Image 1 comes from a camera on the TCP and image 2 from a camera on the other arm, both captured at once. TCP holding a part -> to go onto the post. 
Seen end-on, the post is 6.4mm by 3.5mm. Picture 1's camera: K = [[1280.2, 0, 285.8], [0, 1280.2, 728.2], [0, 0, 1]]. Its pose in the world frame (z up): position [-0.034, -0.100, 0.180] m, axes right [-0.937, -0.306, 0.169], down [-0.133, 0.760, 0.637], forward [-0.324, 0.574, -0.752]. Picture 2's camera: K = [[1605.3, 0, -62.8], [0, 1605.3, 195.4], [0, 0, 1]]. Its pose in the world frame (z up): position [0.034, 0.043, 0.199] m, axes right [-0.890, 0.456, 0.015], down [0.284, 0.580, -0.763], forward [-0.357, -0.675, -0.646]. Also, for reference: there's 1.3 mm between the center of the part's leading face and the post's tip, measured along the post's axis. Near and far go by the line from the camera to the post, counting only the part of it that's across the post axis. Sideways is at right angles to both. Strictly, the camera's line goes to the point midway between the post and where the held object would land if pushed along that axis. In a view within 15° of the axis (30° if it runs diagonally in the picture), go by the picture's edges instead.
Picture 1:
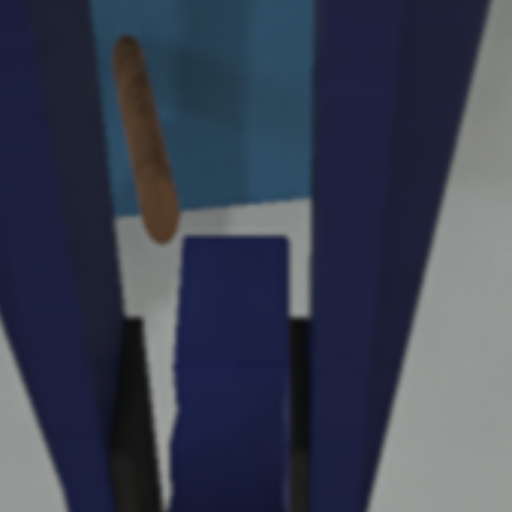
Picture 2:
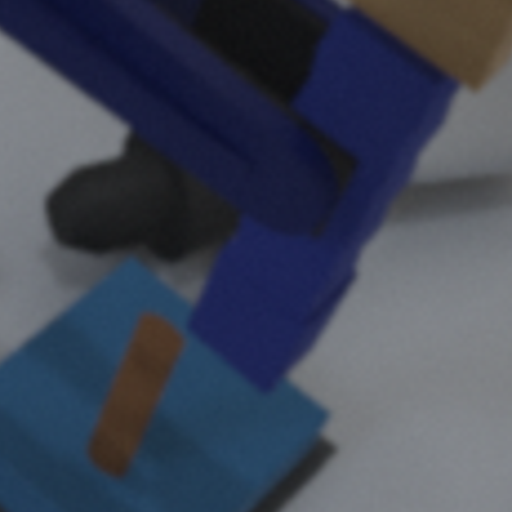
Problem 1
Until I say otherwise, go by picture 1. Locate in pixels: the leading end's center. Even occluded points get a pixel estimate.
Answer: (237, 292)
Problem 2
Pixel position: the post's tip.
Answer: (160, 212)
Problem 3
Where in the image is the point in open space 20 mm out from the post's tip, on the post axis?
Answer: (188, 342)
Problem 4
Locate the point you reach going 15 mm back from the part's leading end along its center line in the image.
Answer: (234, 398)
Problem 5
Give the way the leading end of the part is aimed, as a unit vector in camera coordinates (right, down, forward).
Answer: [0.00, -0.82, 0.57]
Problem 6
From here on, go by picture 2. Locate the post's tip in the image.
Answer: (162, 330)
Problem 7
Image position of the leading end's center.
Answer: (249, 337)
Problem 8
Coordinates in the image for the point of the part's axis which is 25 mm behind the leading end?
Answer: (306, 229)
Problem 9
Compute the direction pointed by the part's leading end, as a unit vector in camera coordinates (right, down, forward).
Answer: [-0.08, 0.53, 0.84]
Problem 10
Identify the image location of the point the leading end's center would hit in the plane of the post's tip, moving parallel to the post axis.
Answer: (246, 343)
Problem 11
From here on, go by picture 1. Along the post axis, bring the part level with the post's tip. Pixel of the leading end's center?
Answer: (235, 284)
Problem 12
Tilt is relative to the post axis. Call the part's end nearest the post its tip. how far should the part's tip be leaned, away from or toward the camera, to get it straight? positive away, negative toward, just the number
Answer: +2.0°
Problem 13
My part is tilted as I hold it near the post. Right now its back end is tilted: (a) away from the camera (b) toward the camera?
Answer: a
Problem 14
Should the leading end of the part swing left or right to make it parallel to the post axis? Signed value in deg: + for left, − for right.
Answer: 10.5
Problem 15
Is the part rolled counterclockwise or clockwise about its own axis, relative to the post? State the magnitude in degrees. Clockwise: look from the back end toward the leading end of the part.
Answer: 0.0°
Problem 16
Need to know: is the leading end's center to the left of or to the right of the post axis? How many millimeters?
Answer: 5 mm right
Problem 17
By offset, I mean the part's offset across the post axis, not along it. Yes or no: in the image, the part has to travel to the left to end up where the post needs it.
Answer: Yes
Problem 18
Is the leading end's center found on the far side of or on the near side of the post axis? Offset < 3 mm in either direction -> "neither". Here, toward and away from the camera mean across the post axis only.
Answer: Far side
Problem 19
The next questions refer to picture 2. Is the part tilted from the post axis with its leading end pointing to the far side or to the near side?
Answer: Far side
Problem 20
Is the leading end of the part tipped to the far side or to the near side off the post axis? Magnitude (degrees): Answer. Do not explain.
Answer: 10.6° to the far side
